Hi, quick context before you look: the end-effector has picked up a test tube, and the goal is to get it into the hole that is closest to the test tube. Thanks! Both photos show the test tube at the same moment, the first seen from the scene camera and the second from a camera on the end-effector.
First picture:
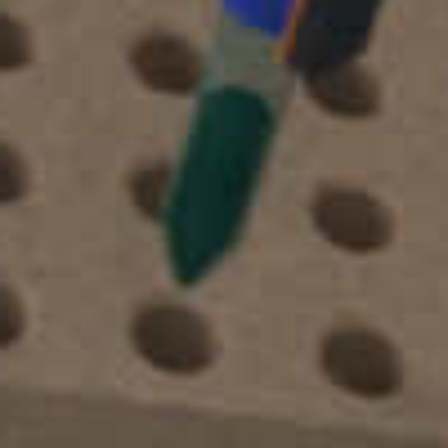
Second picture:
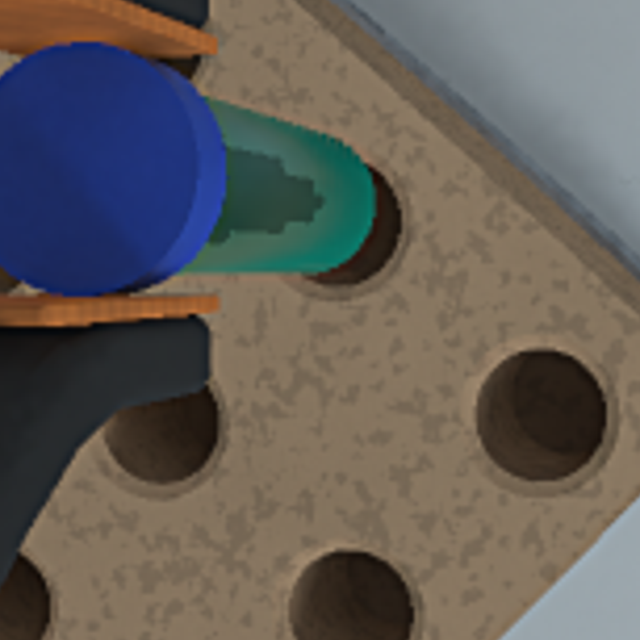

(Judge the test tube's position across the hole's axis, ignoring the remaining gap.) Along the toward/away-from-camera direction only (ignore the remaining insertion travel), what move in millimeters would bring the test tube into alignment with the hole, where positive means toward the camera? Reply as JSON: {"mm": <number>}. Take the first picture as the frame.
{"mm": -4.2}
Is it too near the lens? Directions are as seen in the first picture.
Yes
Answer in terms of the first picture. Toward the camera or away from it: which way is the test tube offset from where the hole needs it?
Toward
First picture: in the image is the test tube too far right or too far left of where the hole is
too far left
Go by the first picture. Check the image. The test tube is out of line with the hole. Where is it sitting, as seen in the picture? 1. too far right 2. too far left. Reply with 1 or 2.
2
